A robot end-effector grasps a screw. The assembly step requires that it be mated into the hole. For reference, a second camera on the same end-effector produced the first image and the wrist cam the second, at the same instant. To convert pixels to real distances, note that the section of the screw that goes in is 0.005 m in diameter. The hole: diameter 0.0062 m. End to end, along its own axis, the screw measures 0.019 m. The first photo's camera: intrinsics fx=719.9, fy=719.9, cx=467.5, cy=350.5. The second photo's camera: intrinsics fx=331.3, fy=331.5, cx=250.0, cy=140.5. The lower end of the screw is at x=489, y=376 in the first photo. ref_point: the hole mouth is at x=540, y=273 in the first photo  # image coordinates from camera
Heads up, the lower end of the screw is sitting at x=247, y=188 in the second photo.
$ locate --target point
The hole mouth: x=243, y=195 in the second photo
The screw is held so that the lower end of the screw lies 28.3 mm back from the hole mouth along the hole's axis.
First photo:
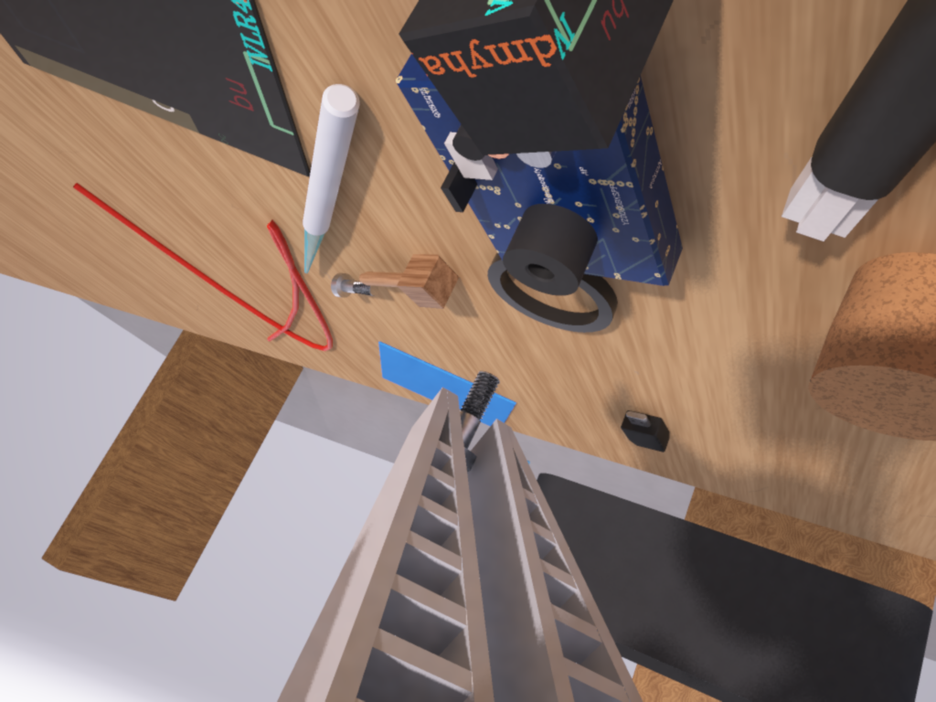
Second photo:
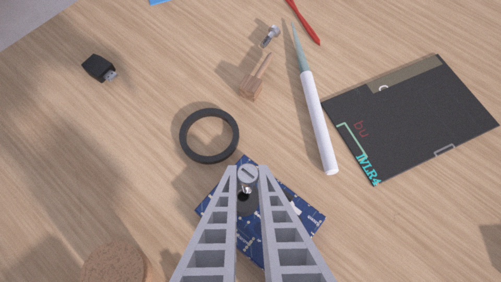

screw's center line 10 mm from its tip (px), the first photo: x=468, y=419
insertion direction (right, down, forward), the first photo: [0.40, -0.86, 0.32]
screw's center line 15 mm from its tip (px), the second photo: x=247, y=177
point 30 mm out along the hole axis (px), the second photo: x=242, y=178
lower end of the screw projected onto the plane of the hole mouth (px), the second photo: x=247, y=203
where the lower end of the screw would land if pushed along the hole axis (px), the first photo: x=540, y=262
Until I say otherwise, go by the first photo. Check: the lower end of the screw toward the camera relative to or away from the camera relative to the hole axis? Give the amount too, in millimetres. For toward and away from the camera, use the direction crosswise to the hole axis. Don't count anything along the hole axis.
toward, 5.0 mm
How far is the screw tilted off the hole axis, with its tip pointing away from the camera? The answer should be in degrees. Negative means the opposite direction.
-2
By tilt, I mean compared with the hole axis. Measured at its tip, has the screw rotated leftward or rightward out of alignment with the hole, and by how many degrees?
Rightward, 2°
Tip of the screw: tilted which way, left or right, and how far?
2° to the right
